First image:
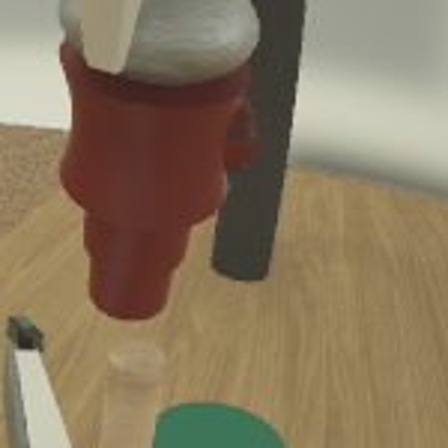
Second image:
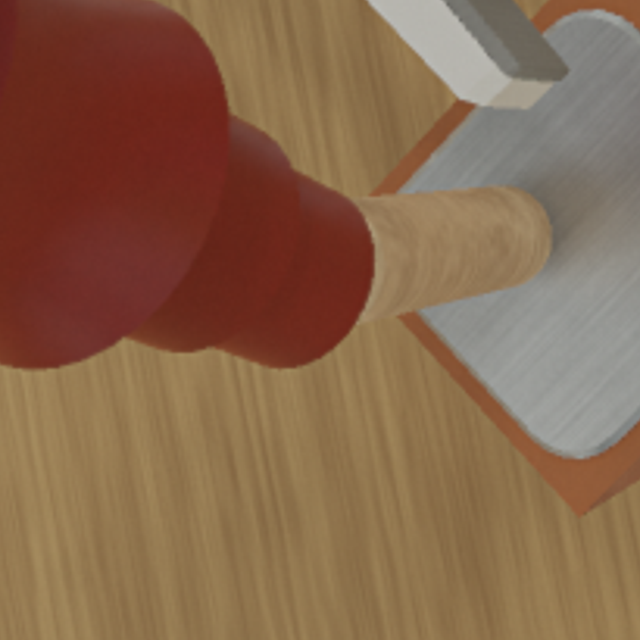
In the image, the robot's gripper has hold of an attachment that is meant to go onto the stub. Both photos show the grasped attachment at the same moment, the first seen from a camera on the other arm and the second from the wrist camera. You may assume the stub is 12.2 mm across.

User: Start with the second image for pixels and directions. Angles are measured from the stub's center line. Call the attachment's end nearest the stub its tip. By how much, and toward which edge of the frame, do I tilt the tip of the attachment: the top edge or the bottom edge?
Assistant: 20° toward the top edge
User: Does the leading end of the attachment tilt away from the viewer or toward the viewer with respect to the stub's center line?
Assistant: Toward
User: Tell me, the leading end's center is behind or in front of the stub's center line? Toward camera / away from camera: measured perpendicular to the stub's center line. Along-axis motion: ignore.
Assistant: In front
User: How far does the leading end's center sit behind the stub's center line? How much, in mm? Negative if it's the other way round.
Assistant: -3.9
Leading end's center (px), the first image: x=128, y=291
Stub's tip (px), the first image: x=138, y=350
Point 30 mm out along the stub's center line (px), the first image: x=153, y=215
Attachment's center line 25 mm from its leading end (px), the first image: x=141, y=196
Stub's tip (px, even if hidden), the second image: x=318, y=266
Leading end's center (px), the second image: x=297, y=277
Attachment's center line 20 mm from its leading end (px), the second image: x=155, y=214
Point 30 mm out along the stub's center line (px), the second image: x=160, y=292
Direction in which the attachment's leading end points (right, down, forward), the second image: [0.47, 0.34, 0.81]
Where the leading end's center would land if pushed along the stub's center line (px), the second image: x=356, y=267
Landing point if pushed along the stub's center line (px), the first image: x=122, y=345
